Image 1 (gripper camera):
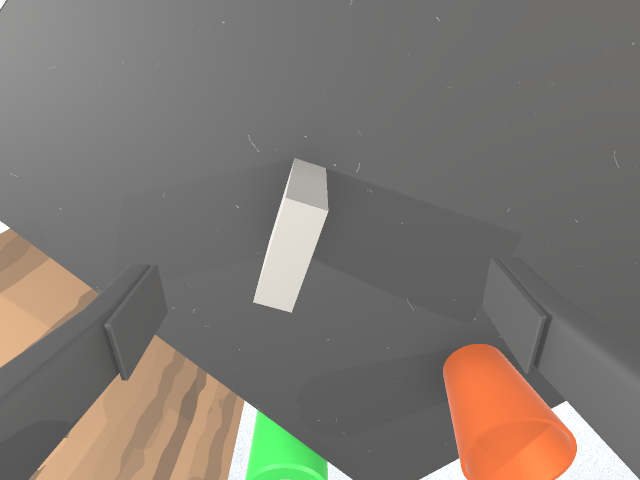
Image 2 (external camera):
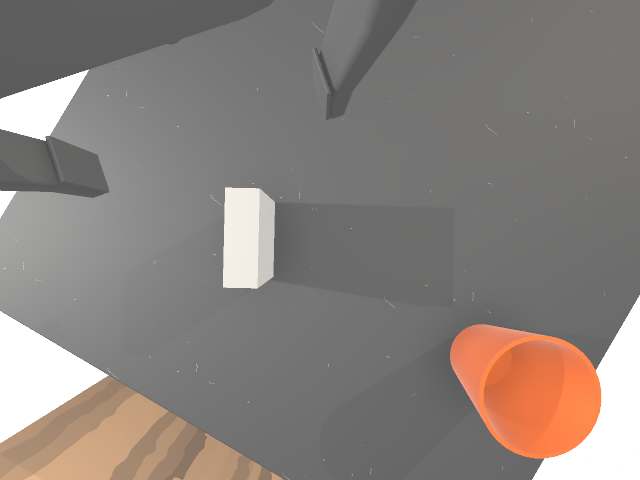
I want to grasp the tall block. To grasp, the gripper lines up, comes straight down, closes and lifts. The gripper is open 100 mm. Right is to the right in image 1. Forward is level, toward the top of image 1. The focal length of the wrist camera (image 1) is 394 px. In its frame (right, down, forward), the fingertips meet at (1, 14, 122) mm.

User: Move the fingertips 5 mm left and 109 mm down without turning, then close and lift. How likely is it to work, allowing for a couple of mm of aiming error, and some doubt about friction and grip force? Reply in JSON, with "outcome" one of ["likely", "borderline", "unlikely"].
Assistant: {"outcome": "unlikely"}

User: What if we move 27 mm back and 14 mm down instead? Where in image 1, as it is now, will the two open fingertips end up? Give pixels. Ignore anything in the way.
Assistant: (189, 331) and (458, 326)

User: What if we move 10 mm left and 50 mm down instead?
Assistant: (182, 225) and (417, 220)
